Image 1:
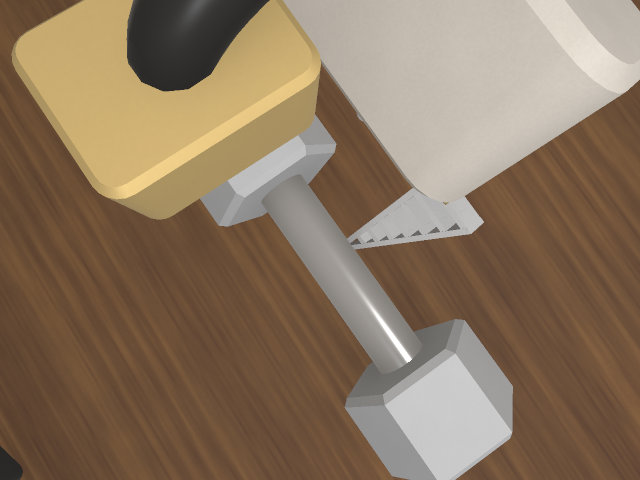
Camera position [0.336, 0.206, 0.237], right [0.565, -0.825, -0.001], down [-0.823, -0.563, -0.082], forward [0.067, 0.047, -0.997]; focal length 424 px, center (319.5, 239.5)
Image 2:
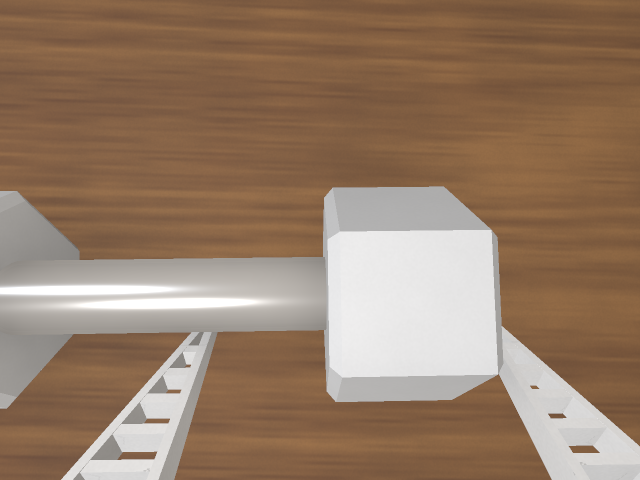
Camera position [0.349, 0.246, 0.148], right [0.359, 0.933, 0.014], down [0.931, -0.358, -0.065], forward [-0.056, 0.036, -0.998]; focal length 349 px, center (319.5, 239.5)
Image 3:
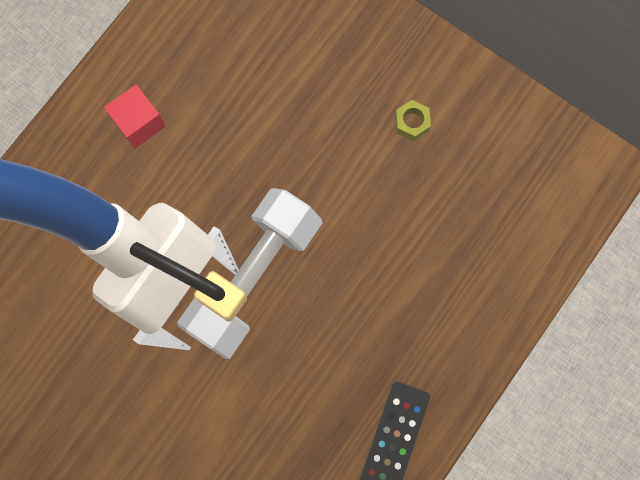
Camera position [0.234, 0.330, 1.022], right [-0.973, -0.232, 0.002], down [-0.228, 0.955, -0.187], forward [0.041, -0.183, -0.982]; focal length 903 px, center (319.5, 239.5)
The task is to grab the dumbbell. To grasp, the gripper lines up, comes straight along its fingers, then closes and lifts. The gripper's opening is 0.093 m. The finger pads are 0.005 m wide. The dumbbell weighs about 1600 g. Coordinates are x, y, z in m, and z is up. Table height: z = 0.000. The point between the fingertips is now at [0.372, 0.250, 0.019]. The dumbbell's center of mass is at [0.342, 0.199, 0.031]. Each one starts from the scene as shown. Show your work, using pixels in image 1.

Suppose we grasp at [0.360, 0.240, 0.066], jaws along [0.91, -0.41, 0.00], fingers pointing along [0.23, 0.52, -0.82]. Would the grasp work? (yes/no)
Open fingertips: [188, 237] and [382, 120]
Their height above the table: 0.066 m
Way in: clear.
Between the pads: nothing. They close 0.008 m short of it.
Answer: no

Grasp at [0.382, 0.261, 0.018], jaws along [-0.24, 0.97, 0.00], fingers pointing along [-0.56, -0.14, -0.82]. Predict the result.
Open fingertips: [203, 114] and [367, 174]
Their height above the table: 0.018 m
Way in: clear.
The fingers overlap it by 0.035 m from their tips.
They meet a corner or a slope.
That's too steep for friction to hold.
Answer: It slips out as the fingers close.
